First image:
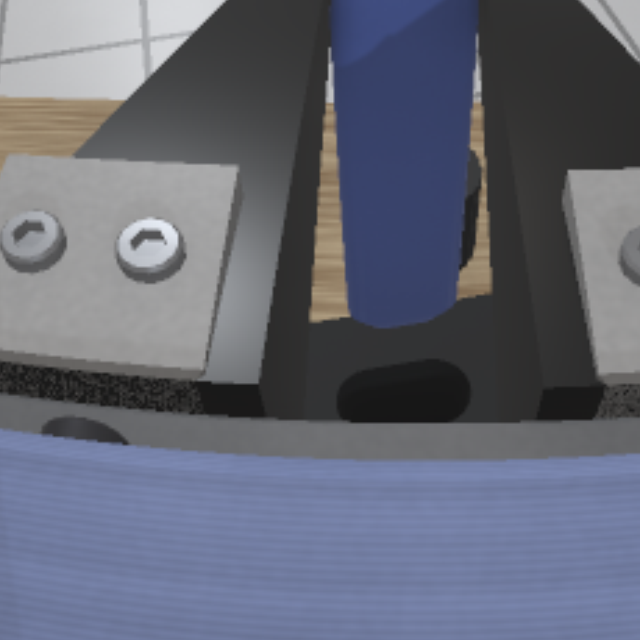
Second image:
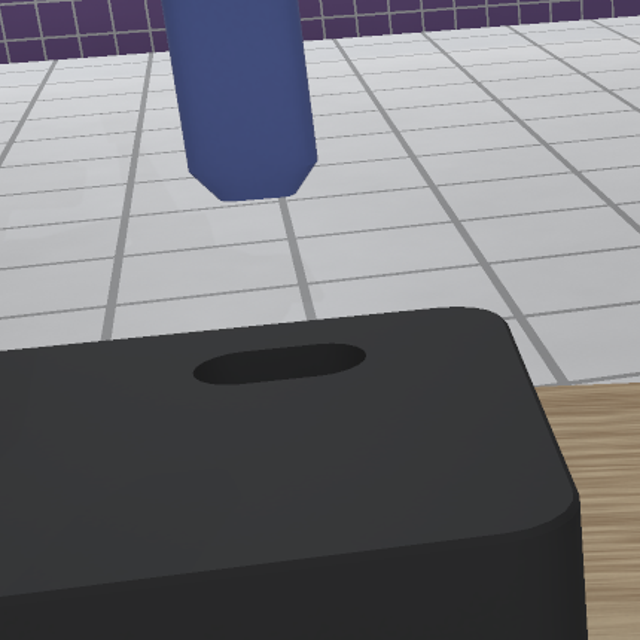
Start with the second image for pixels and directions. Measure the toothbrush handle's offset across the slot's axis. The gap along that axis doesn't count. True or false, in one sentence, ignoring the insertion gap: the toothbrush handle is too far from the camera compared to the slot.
True, it is too far from the camera.
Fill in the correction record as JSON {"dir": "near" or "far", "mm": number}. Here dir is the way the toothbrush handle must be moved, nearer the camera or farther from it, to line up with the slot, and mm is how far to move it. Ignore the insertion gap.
{"dir": "near", "mm": 2.0}
